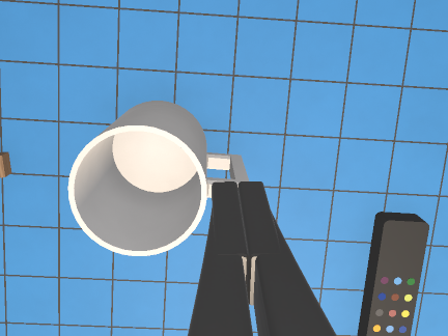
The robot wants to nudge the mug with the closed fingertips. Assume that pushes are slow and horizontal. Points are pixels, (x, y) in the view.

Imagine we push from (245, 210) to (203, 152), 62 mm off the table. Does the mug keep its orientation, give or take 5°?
No
